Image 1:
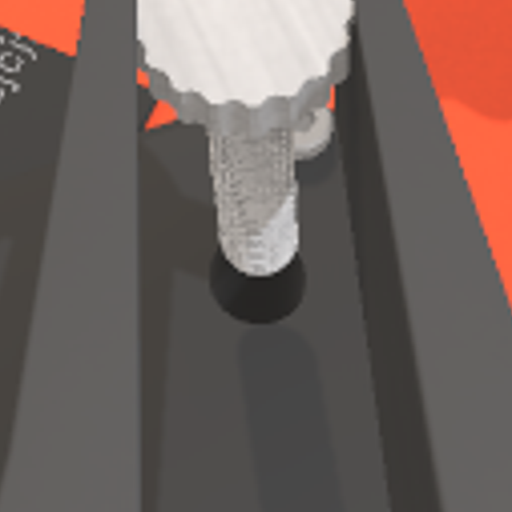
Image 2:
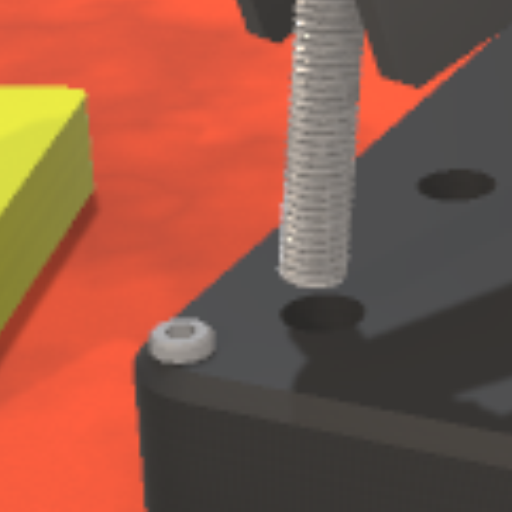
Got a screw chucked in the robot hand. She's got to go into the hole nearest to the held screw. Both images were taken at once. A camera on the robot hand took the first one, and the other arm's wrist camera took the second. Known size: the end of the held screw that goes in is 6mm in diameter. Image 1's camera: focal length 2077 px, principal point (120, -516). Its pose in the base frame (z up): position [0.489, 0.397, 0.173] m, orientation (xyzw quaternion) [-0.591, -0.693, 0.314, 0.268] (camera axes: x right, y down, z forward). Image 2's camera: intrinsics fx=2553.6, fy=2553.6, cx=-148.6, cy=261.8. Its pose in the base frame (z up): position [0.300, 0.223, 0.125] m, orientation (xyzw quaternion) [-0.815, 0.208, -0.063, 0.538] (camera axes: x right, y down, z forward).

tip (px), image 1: (259, 238)
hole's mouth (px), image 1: (257, 277)
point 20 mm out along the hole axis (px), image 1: (269, 136)
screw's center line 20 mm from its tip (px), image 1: (249, 110)
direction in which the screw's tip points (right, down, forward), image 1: [0.08, 0.70, 0.71]
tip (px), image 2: (312, 274)
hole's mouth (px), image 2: (322, 312)
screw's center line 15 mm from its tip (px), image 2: (323, 114)
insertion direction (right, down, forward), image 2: [0.12, 0.90, 0.41]
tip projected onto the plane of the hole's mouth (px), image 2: (314, 316)
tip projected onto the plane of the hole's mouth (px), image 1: (256, 266)
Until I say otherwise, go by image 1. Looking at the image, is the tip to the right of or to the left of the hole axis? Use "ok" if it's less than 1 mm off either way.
ok
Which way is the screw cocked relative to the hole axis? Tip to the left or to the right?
right
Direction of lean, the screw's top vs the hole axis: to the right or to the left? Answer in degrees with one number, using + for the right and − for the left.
-4
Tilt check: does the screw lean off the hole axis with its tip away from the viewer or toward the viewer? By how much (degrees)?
5° away
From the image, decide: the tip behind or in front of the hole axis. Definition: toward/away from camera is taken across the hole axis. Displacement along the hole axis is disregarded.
behind
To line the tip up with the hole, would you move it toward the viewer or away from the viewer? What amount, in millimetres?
1 mm toward
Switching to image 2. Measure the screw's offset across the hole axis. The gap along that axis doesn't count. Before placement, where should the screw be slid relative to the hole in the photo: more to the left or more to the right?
It should be slid more to the right.
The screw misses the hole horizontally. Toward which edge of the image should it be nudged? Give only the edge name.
right
